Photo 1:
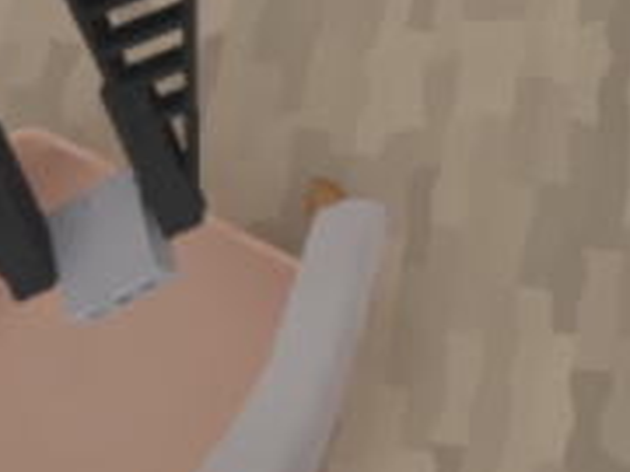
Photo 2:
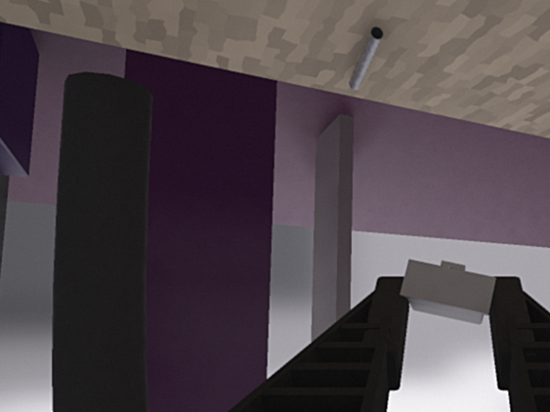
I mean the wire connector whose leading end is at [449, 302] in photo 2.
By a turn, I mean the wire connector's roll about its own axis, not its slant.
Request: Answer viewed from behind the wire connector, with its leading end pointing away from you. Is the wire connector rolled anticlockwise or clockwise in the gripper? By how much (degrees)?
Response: 13 degrees clockwise
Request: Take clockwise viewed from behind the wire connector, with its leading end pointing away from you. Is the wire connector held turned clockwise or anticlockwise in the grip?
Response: clockwise
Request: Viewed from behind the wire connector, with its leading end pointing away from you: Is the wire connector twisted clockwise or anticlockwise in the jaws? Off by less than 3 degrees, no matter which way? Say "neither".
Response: clockwise
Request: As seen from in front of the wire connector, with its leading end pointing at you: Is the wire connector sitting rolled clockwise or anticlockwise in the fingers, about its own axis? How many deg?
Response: 13 degrees anticlockwise
